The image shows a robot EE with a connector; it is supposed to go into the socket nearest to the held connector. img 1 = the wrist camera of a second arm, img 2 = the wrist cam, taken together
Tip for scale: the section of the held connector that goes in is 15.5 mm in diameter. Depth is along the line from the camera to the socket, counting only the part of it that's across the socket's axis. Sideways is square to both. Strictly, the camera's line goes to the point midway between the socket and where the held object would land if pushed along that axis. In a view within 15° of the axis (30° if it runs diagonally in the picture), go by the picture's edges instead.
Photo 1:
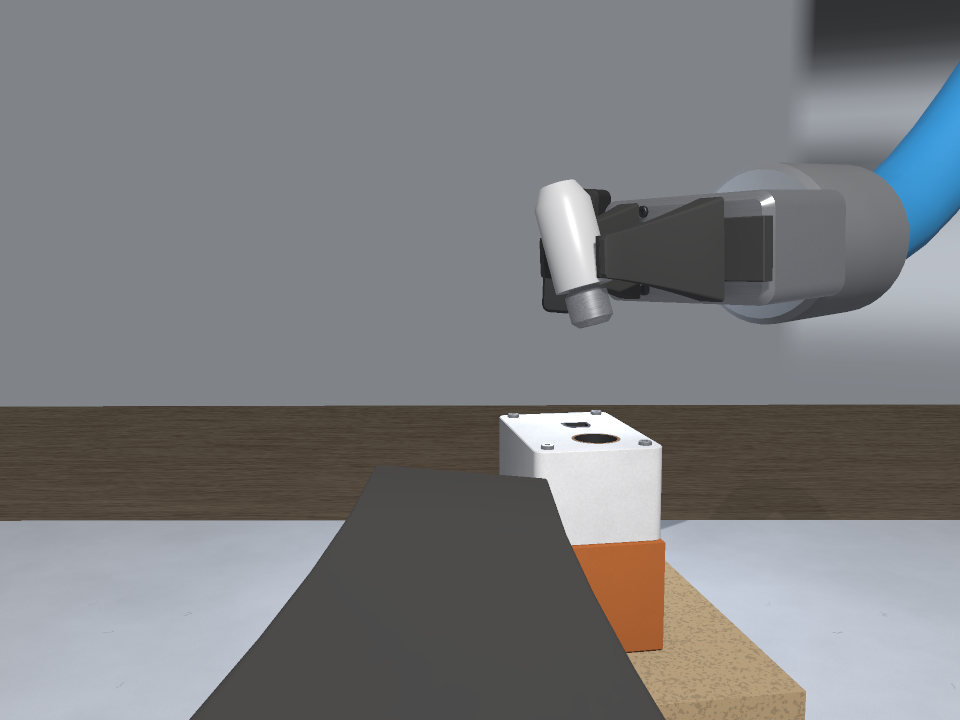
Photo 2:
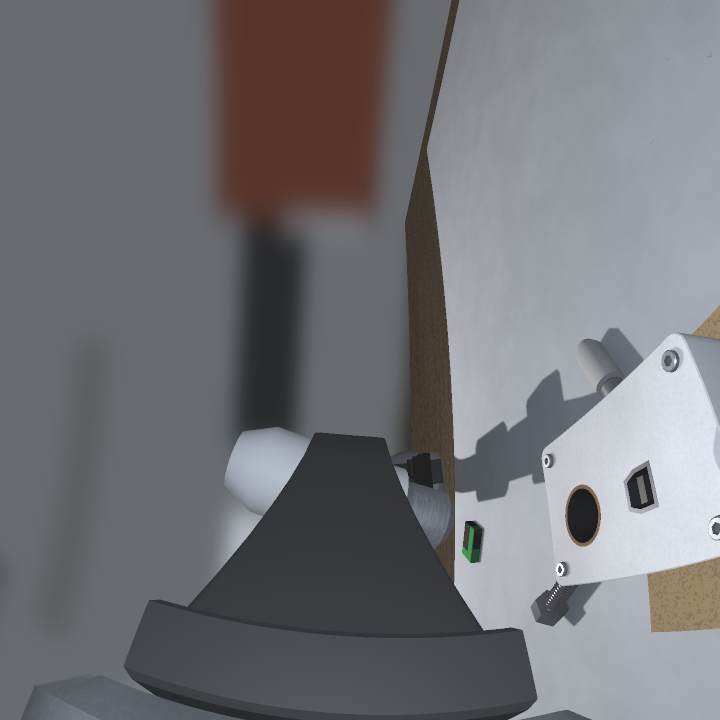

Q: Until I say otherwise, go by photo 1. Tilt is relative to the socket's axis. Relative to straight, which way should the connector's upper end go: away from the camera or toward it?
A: Its upper end should go toward the camera.
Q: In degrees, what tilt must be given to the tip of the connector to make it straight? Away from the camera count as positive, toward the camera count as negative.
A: +6°
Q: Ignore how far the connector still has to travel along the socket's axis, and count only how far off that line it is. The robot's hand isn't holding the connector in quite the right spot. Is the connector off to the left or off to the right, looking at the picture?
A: It's off to the left.
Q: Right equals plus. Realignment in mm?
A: 1.2 mm
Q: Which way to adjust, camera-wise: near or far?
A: Near.
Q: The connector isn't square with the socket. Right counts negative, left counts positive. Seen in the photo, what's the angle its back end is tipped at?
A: 15°
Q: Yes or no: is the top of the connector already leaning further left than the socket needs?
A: yes
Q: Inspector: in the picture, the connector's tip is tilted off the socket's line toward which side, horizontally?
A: Right
